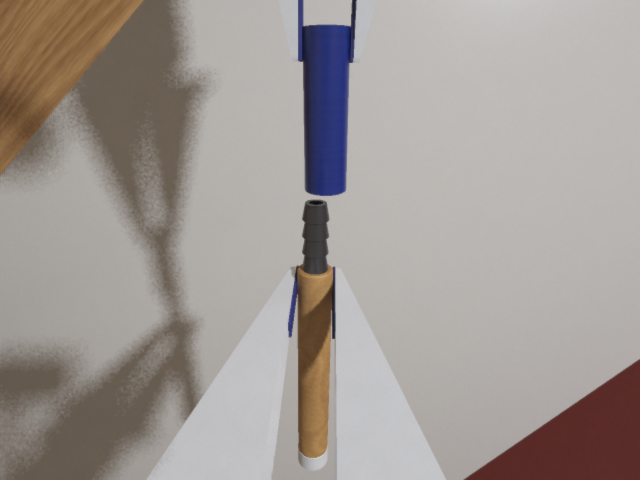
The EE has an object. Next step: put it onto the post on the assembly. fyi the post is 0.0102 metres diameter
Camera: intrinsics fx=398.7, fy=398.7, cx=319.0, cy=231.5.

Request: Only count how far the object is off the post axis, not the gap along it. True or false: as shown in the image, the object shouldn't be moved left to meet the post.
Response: False

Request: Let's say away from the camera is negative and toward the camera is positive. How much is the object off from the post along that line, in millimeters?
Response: +6 mm

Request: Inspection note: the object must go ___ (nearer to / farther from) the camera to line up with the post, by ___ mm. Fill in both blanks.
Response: Farther from, 6 mm

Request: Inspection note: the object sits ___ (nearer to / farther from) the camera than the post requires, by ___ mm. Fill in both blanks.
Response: Nearer to, 6 mm
